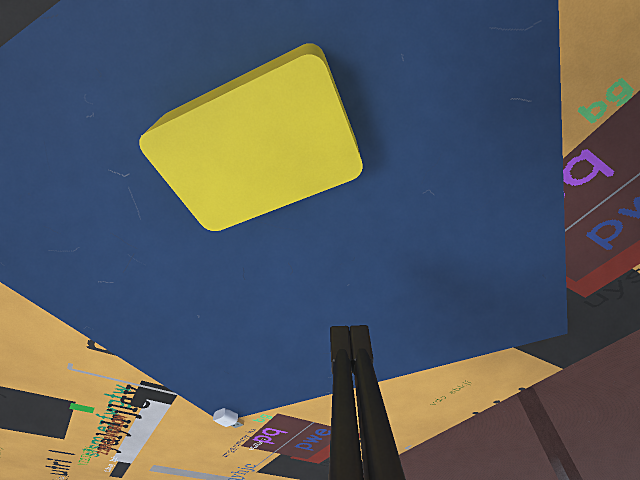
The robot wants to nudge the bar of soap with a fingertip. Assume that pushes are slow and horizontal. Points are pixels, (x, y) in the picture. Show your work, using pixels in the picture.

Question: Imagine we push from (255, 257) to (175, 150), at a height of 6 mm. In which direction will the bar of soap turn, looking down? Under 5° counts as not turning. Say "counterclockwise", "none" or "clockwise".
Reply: Center of mass: (257, 146)
Looking along the push, its line passes 38 mm left of the center of mass.
Pushing on the left turns it clockwise.
Answer: clockwise
